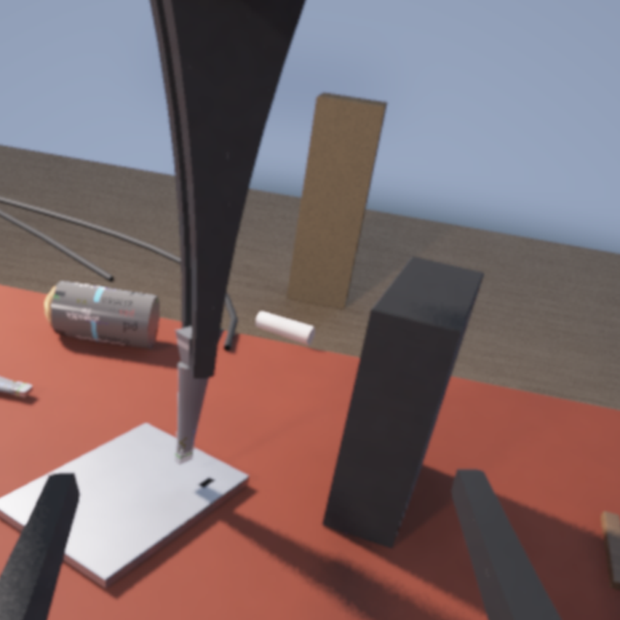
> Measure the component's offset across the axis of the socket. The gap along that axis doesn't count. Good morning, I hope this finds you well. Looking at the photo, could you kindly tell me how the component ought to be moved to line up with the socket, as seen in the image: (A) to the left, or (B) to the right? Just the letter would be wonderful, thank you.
B

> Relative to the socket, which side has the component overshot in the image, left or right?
Left

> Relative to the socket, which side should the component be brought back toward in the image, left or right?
Right

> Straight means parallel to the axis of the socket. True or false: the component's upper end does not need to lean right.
true

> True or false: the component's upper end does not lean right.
false

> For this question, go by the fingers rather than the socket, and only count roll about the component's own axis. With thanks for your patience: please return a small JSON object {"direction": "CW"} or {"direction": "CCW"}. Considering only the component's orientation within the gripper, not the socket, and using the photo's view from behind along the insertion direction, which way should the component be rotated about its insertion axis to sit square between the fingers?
{"direction": "CW"}

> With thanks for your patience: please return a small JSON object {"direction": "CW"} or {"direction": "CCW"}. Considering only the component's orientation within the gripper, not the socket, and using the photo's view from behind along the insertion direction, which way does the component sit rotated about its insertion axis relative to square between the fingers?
{"direction": "CCW"}

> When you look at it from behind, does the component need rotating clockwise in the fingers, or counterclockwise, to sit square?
clockwise
